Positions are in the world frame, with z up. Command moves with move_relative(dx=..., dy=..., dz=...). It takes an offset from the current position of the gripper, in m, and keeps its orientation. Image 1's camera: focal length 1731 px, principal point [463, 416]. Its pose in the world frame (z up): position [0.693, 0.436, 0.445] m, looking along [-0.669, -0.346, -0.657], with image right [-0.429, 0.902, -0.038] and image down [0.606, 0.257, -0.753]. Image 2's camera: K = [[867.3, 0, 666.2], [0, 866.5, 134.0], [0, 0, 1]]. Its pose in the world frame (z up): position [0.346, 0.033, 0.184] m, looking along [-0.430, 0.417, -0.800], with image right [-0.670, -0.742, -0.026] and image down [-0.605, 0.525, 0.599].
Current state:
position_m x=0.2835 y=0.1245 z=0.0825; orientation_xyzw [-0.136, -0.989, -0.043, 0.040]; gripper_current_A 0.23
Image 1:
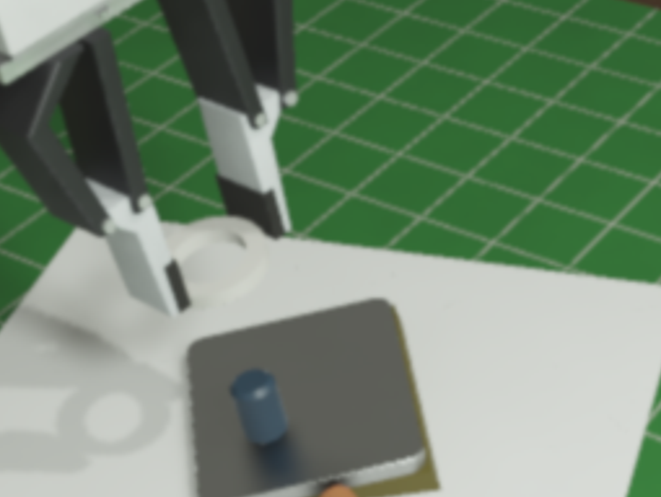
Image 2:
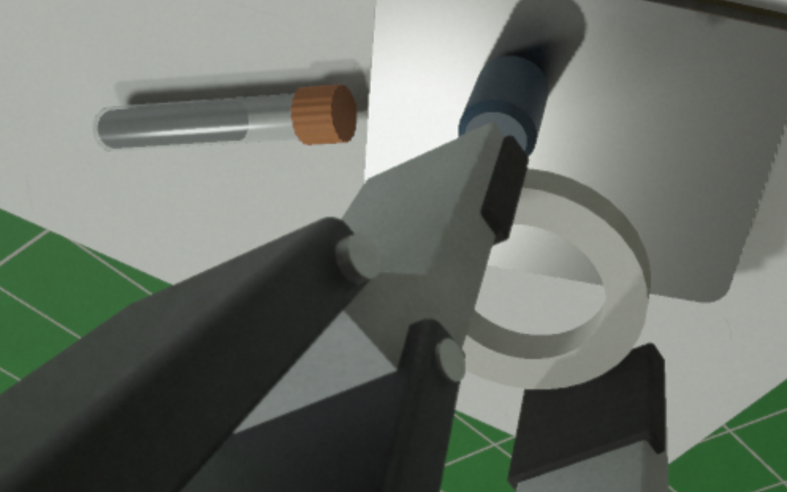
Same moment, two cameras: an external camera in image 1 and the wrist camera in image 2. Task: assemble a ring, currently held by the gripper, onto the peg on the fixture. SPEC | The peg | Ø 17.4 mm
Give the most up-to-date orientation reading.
[-0.136, -0.989, -0.043, 0.040]
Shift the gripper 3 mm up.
move_relative(dx=0.0000, dy=0.0000, dz=0.0030)
